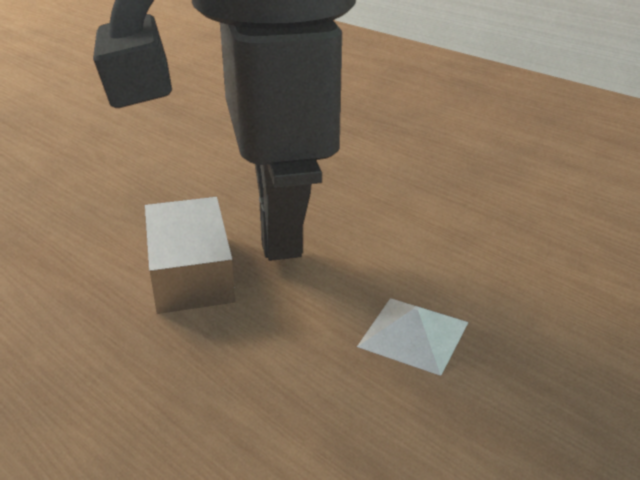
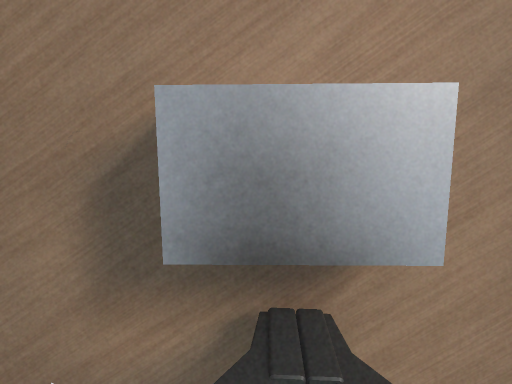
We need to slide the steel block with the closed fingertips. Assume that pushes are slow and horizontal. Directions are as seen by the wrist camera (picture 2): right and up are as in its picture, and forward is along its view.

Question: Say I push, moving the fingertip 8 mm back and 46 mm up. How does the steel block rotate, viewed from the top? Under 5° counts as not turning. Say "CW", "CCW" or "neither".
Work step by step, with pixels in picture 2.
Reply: The push goes from [293, 341] to [295, 184].
In picture 2, it goes mostly up.
The center of mass is at [298, 171].
The push's line passes through the center of mass.
Pushing up, through the center of mass, slides it with almost no turn.
Answer: neither

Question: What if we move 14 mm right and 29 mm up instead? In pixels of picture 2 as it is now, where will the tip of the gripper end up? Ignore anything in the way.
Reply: [340, 241]
